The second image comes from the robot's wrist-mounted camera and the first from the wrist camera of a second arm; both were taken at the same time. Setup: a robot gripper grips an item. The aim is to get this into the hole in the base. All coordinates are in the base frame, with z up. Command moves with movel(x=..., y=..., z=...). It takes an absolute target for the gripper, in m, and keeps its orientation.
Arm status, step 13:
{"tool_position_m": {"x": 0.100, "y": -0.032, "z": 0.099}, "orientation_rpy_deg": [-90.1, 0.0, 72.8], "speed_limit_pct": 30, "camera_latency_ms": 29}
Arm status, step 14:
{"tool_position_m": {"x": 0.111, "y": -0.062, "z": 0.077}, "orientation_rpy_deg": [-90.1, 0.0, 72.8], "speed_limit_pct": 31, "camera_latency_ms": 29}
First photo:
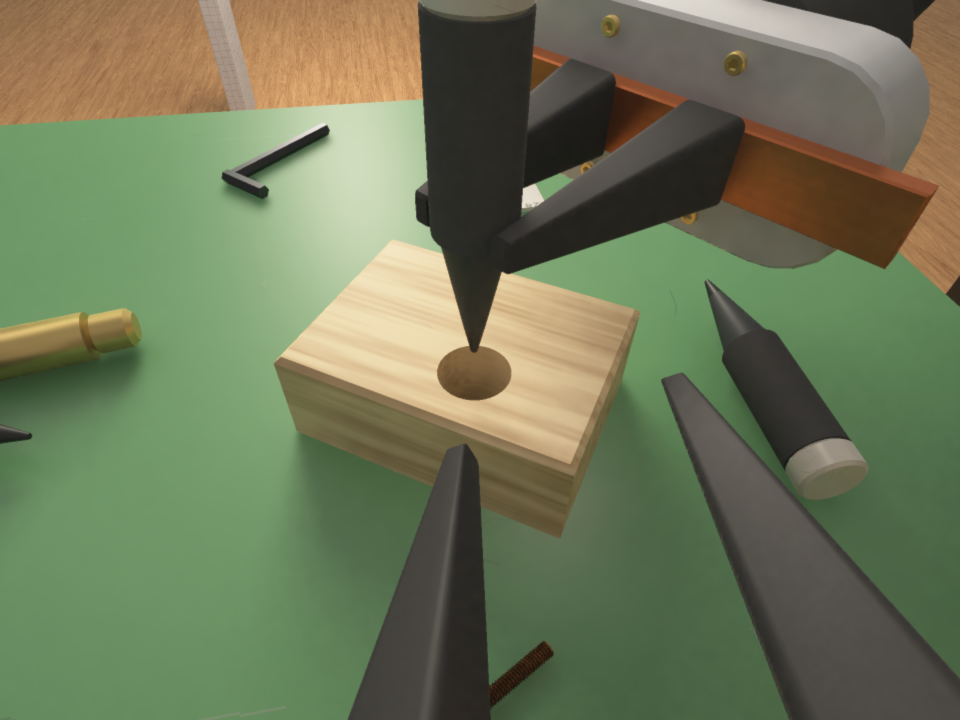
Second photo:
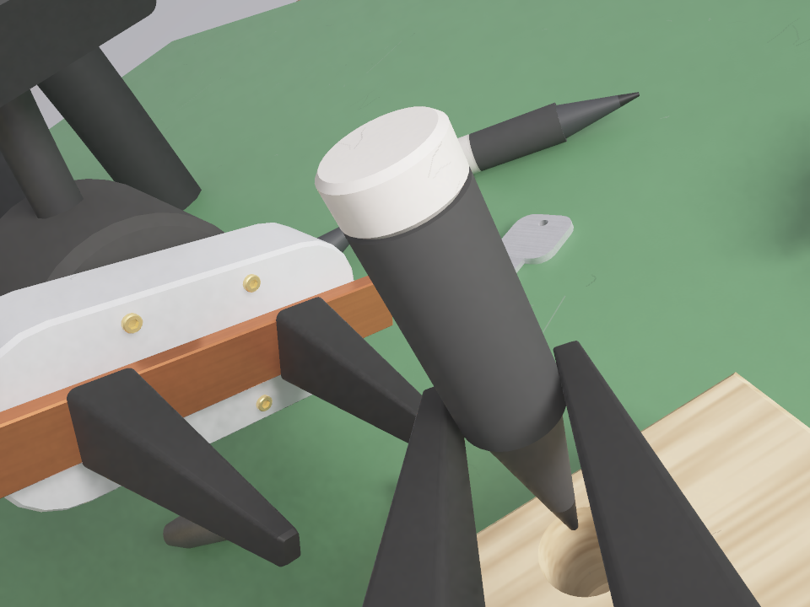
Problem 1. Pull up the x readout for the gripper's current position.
0.111 m

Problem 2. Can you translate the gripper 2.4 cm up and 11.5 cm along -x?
movel(x=-0.004, y=-0.062, z=0.101)
